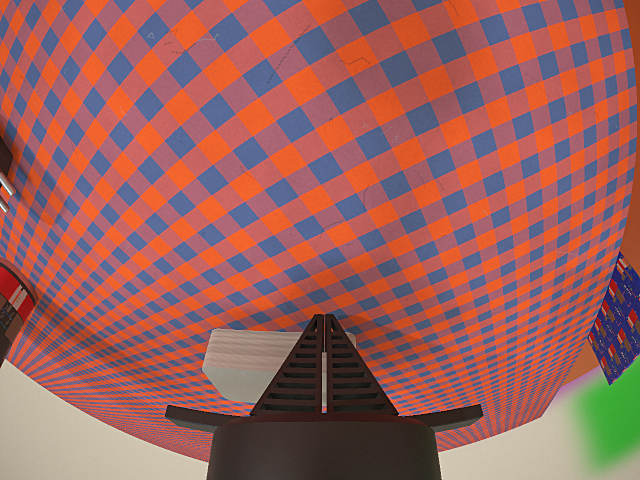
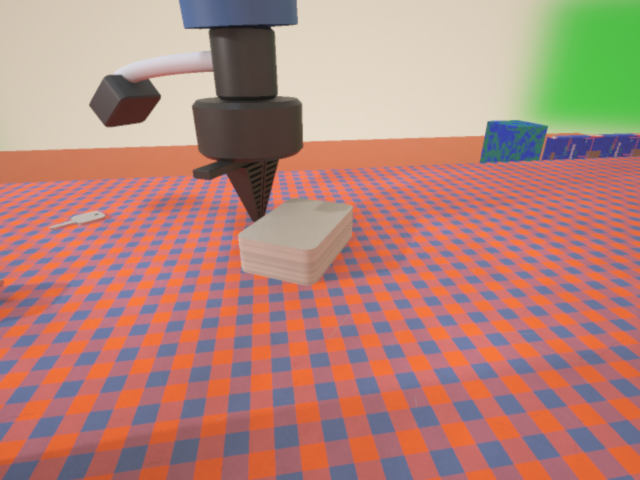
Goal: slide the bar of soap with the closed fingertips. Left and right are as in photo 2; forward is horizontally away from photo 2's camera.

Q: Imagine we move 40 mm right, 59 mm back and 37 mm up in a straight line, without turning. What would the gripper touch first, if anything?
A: The bar of soap
